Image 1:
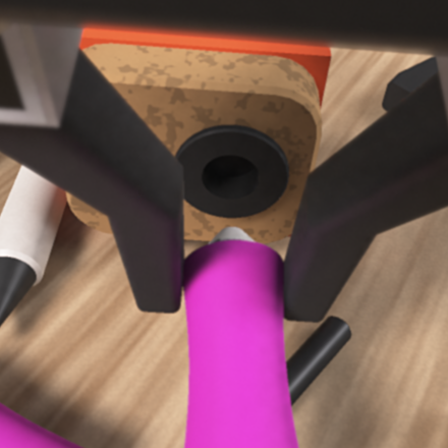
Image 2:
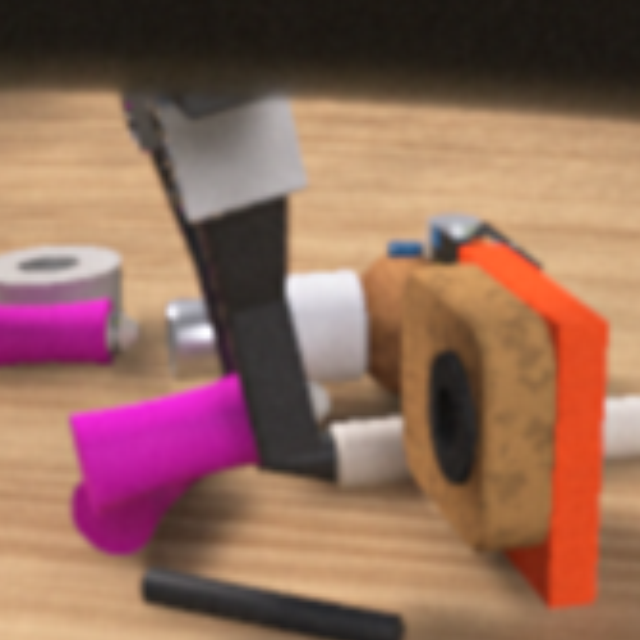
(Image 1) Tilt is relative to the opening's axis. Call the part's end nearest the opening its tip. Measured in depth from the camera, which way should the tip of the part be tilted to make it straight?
Away from the camera
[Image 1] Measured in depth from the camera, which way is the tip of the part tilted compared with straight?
Toward the camera
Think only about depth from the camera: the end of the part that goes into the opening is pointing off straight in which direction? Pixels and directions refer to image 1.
Toward the camera
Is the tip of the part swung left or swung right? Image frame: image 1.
It's swung left.
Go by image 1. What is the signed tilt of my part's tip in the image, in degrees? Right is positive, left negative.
-4°
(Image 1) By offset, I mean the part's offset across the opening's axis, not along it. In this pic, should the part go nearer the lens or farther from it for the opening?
Farther
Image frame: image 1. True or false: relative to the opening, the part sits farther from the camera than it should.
False
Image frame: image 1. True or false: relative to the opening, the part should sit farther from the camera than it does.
True
